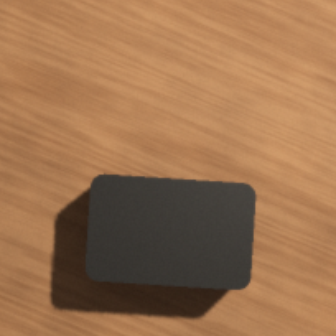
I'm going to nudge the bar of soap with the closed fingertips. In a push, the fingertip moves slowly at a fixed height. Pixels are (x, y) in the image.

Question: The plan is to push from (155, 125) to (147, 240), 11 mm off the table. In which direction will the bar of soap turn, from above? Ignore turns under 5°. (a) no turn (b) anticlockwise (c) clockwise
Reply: b
